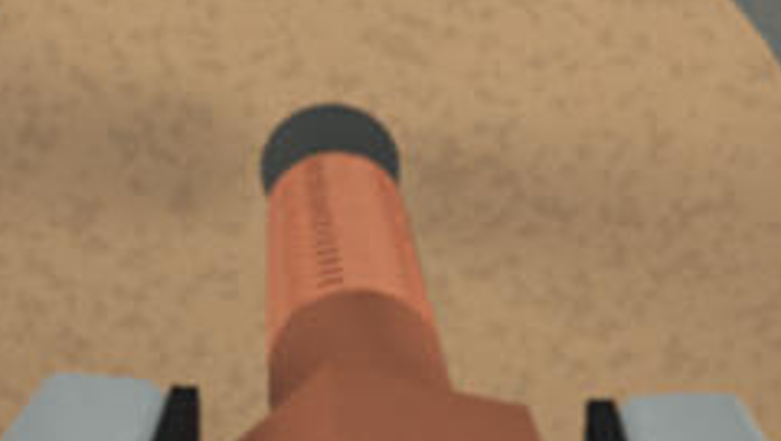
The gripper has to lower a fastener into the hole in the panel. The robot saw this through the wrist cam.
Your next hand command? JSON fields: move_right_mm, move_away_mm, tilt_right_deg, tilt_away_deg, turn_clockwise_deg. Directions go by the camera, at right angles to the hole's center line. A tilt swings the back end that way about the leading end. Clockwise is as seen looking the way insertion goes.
{"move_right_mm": 0.1, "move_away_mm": -0.5, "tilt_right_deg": 0, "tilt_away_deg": 0, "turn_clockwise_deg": 0}
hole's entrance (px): (330, 170)
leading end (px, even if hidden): (335, 214)
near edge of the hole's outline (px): (321, 103)
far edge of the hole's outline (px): (339, 235)
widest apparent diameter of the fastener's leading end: 127 px
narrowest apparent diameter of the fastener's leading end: 116 px
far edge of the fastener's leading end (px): (343, 271)
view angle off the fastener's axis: 20°
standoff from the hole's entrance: 15.1 mm
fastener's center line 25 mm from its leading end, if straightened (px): (347, 297)
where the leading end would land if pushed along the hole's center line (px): (330, 173)
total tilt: 0°
